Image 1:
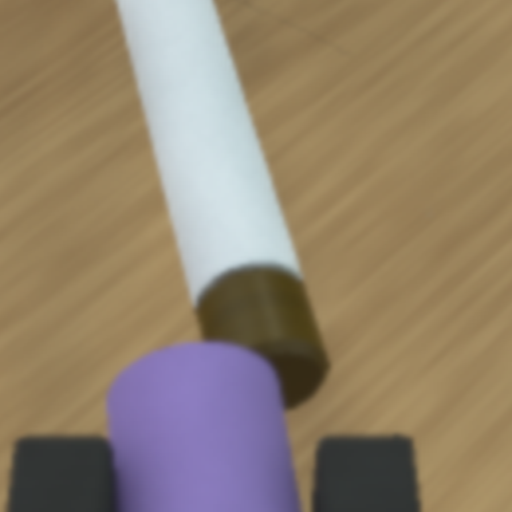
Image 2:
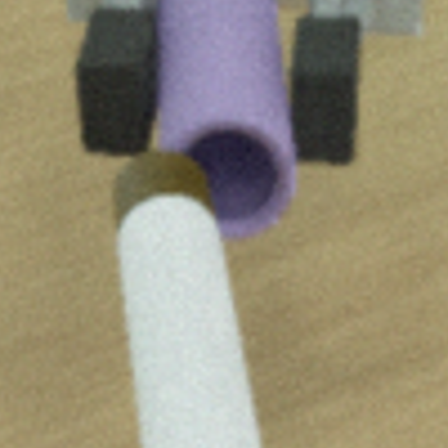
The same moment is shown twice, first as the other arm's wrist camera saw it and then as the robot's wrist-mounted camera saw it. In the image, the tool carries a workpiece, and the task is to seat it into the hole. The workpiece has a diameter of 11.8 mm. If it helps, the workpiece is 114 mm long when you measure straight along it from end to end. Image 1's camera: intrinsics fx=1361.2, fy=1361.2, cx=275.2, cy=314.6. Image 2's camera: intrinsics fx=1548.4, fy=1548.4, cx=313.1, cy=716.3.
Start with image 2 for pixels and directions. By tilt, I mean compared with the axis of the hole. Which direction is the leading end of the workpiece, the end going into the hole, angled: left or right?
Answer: left

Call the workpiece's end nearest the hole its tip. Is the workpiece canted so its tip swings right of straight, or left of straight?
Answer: Left

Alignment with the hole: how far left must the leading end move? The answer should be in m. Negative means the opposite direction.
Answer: -0.008

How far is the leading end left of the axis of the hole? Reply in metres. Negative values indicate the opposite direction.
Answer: 0.008

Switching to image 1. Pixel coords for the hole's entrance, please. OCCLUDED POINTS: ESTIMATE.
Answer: (192, 394)

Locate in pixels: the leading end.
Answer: (275, 385)

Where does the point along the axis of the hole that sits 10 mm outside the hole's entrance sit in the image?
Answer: (182, 317)

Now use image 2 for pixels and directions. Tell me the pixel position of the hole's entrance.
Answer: (227, 181)

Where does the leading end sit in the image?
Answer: (160, 189)

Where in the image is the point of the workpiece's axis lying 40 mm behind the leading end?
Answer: (192, 393)

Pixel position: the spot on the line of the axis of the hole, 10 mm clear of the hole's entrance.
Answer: (230, 226)

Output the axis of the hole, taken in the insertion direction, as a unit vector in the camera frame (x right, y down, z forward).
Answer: [-0.07, -0.76, 0.65]

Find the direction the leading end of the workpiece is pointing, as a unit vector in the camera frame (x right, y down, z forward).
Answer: [-0.15, -0.76, 0.64]

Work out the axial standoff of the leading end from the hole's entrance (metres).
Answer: 0.001 m

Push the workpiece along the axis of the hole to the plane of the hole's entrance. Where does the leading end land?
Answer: (160, 187)

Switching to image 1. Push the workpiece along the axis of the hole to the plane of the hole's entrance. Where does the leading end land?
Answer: (275, 389)
